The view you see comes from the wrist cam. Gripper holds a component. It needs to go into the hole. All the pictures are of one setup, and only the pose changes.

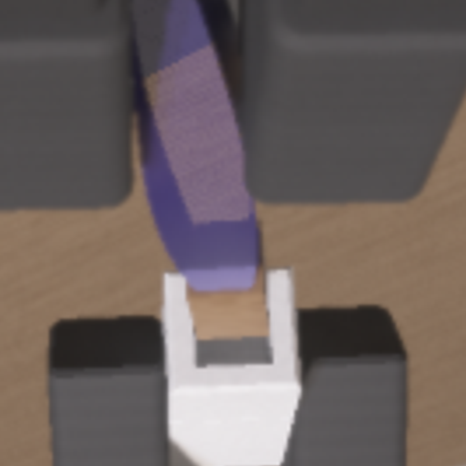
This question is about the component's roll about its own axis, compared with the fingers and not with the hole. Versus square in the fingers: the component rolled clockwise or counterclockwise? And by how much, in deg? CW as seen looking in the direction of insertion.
0°
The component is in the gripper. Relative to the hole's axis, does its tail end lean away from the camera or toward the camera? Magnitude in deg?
2° toward
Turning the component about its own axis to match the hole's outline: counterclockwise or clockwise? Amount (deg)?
1° counterclockwise
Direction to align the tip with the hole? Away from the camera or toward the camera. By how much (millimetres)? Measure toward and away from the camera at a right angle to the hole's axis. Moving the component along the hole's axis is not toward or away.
0.1 mm away
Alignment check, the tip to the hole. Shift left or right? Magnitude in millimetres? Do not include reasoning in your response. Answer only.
0.2 mm right
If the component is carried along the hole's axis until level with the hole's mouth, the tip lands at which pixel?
[229, 329]
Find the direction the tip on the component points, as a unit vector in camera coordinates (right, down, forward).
[0.09, 0.26, 0.96]

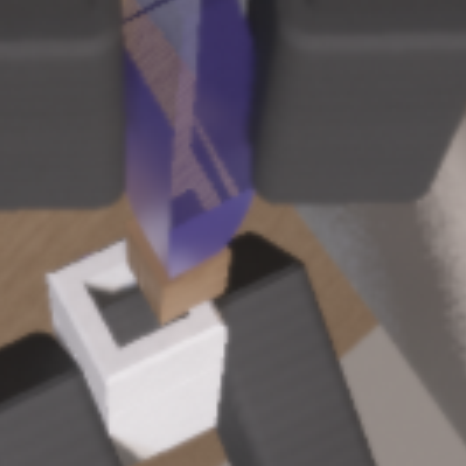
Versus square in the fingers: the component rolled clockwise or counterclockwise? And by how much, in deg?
27° counterclockwise
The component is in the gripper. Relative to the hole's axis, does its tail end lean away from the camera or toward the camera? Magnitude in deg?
6° toward
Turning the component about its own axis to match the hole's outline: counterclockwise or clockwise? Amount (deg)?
2° clockwise
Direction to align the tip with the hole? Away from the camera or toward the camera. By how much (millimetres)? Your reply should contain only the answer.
1.4 mm toward
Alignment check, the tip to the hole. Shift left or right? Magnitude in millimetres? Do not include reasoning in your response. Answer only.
2.8 mm left
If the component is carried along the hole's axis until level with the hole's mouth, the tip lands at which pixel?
[175, 281]
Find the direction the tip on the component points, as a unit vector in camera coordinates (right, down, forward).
[-0.02, 0.21, 0.98]

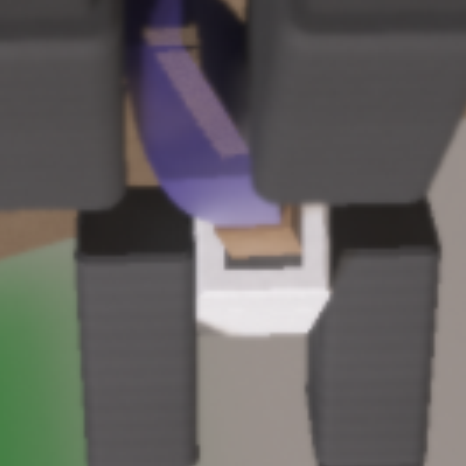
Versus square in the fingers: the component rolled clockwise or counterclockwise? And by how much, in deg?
0°
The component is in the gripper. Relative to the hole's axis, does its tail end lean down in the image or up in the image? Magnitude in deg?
1° up
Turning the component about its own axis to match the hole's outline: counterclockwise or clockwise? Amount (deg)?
0°
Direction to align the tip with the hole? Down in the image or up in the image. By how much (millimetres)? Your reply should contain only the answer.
0.2 mm down
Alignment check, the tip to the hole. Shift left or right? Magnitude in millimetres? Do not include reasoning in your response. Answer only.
0.2 mm left
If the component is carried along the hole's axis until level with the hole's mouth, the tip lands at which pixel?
[265, 227]
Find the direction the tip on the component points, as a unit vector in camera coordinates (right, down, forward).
[0.15, 0.09, 0.98]

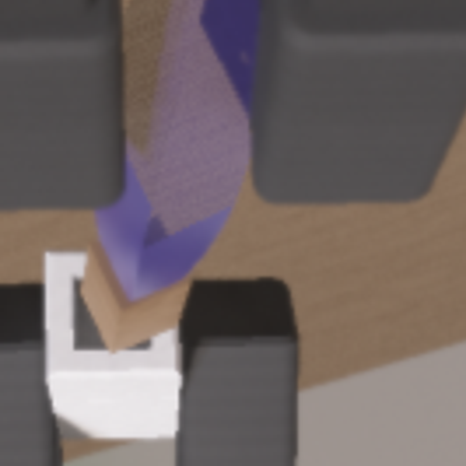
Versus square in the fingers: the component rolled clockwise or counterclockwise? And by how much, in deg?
24° counterclockwise
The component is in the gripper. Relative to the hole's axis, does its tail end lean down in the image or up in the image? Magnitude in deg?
4° up
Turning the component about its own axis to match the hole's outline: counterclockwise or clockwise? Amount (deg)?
24° clockwise
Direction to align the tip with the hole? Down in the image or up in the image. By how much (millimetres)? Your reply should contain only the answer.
0.6 mm up
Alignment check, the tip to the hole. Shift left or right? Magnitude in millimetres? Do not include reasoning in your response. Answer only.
1.2 mm left
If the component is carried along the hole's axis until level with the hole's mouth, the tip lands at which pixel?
[128, 318]
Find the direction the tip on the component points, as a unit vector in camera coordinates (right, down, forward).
[-0.10, 0.27, 0.96]

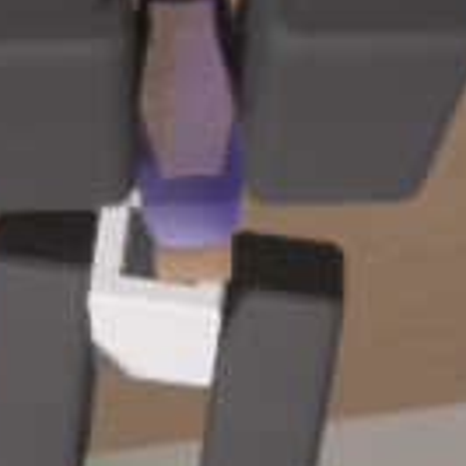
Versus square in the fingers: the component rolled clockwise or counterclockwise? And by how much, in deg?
0°
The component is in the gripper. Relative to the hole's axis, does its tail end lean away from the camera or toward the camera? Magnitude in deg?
4° toward
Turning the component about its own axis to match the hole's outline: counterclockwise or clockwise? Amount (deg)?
9° clockwise
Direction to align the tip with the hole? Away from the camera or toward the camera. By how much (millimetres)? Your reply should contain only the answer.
0.7 mm away
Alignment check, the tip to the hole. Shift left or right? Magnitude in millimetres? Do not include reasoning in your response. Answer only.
2.2 mm left
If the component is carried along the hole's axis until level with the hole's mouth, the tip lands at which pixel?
[192, 254]
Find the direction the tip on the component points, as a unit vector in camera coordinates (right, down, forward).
[0.02, 0.15, 0.99]

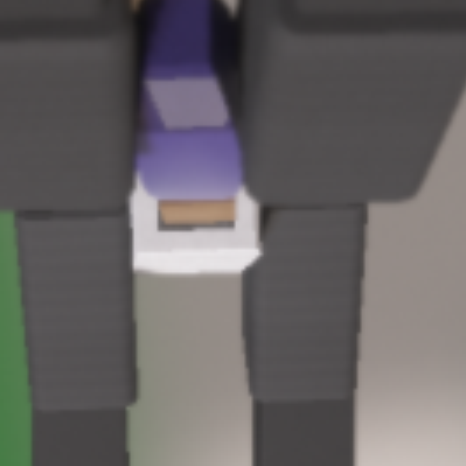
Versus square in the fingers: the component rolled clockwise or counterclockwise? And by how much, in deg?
0°
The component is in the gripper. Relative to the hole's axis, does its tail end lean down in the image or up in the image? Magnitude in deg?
2° up
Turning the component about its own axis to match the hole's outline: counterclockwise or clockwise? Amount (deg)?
1° counterclockwise
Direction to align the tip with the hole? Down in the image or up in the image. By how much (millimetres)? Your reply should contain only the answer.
0.3 mm up
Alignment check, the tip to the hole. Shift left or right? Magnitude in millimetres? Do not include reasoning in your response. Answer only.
0.1 mm left
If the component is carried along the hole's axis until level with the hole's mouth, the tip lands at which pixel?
[195, 196]
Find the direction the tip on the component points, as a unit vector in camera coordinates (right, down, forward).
[0.03, 0.02, 1.00]

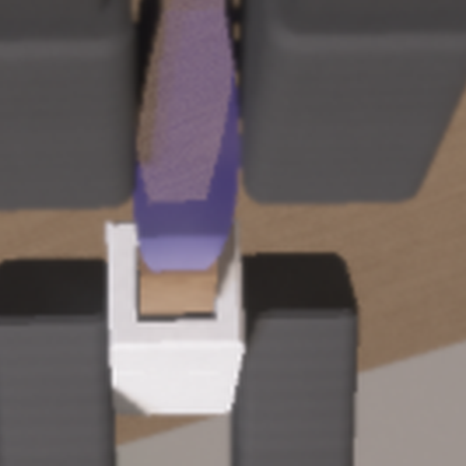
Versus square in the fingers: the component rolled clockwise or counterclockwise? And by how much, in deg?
0°
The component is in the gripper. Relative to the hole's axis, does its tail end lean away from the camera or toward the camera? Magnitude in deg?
0°
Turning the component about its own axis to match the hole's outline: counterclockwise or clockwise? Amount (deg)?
0°
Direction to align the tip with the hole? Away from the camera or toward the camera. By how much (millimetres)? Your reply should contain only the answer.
0.0 mm
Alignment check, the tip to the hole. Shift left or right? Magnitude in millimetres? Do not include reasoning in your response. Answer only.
0.0 mm
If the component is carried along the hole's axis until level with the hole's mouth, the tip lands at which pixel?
[175, 282]
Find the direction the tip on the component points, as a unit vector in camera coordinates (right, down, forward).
[-0.02, 0.21, 0.98]

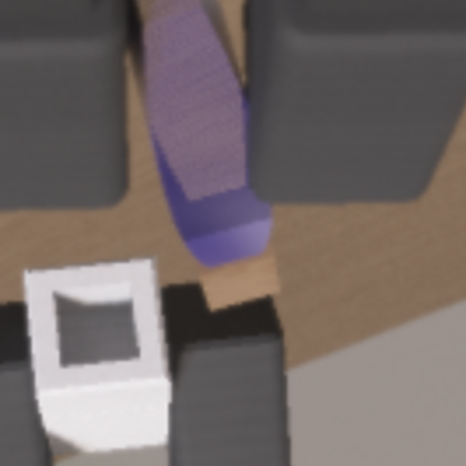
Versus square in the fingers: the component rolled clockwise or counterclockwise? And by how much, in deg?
13° counterclockwise
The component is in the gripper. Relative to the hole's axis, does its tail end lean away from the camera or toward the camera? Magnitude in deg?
1° toward
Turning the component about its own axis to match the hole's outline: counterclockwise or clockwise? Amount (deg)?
8° clockwise
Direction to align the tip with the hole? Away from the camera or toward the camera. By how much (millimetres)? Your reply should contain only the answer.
4.1 mm toward
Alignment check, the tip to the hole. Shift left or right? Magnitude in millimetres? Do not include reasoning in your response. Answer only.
10.1 mm left
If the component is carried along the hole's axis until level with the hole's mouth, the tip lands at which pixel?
[235, 276]
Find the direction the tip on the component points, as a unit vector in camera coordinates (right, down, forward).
[0.10, 0.19, 0.98]
